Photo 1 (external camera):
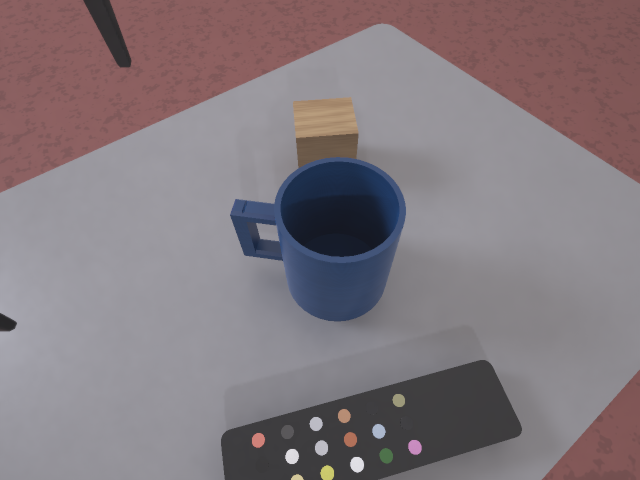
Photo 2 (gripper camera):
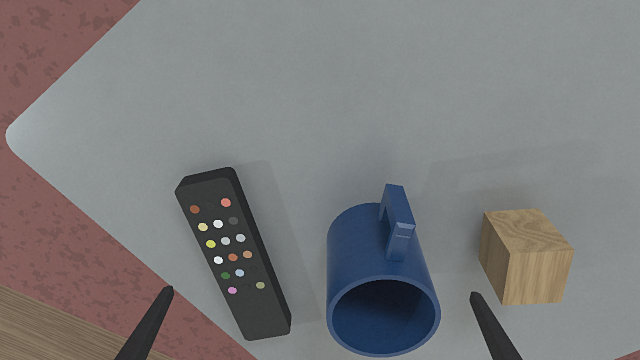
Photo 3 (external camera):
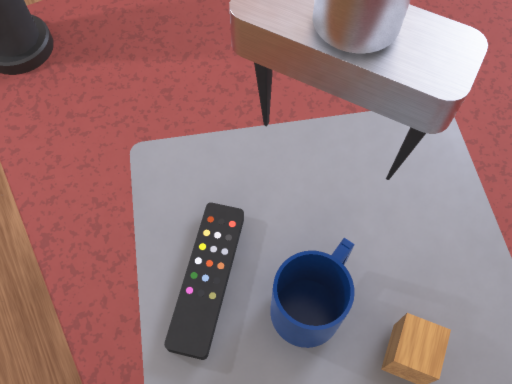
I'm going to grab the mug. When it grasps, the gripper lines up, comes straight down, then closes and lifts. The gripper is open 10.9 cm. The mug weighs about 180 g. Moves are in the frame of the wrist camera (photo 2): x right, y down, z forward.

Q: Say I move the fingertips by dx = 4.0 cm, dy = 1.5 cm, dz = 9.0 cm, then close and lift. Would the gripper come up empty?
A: Yes.

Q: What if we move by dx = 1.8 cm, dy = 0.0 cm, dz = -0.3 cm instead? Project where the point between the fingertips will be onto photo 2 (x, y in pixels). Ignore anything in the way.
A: (371, 295)

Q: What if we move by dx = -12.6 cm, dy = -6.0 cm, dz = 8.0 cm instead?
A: (96, 146)
